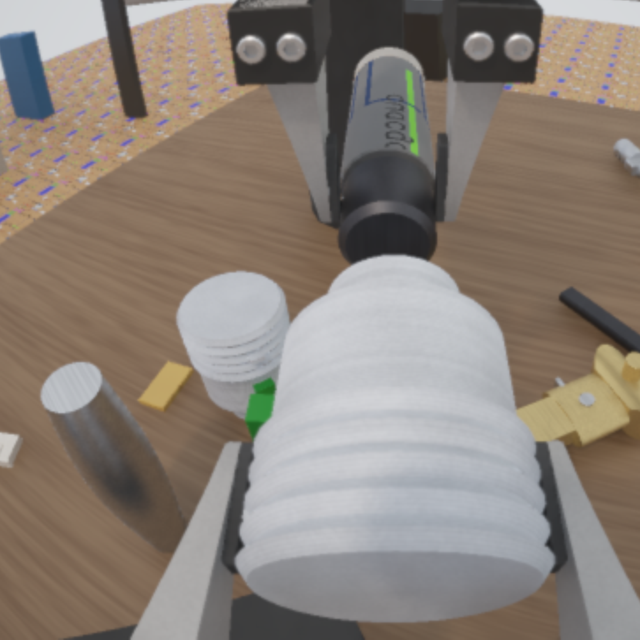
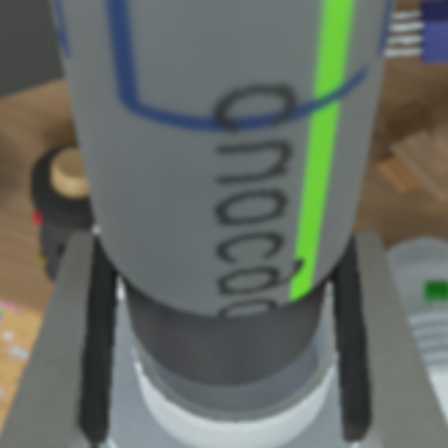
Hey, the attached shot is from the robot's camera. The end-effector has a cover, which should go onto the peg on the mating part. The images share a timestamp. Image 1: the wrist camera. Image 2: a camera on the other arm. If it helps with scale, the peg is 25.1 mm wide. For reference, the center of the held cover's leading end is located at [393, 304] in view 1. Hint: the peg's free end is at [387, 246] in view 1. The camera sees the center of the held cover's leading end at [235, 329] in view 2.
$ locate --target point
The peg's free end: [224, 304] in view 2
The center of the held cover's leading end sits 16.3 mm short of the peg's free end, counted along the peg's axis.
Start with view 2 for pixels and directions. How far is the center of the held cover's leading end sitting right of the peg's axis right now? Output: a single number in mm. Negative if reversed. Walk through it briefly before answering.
Leading end at [235, 329], peg at [224, 304]
Gap along the axis ≈ 16.3 mm
Pushed straight on, it lands at [236, 278]
Its miss has a component of 11.3 px right
Scale that way ≈ 7.63 px/mm
Offset = 11.3 / 7.63 = 1.5 mm
Answer: 1.5

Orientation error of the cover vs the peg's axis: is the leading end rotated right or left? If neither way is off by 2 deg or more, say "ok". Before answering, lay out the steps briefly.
Leading end at [235, 329]
50 mm back along its center line: [233, 430]
If it were straight, that would be at [233, 430]
The difference has a component of 0.0 px right
At about 5.15 px/mm, that's 0.0 / 5.15 = 0.0 mm
Its tail end leans asin(0.0 / 50) = 0° that way
Answer: ok

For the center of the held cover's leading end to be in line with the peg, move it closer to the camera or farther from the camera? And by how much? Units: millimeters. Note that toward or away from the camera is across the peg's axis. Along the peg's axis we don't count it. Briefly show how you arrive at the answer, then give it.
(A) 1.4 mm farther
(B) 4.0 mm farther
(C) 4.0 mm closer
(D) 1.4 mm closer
View 2: leading end at [235, 329], peg at [224, 304]
View 1: leading end at [393, 304], peg at [387, 246]
Let g be the gap along the axis, d the offset away from view 2's camera, and s the offset to the right in view 2
s ≈ 1.5 mm
In view 2 it looks 3.7 mm out along the axis: 0.45 g - 0.9 d + 0.01 s = 3.7
In view 1 it looks 13.5 mm out along the axis: 0.64 g + 0.77 d - 0.02 s = 13.5
Solving: g = 16.3 mm, d = 4.0 mm
Answer: C
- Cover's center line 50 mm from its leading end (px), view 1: [394, 506]
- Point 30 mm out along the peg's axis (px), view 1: [386, 338]
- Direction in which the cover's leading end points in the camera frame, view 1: [0.00, -0.61, 0.79]
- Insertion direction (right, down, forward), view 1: [0.00, -0.61, 0.79]
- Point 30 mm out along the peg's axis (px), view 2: [225, 385]
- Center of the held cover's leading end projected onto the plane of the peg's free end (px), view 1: [393, 258]
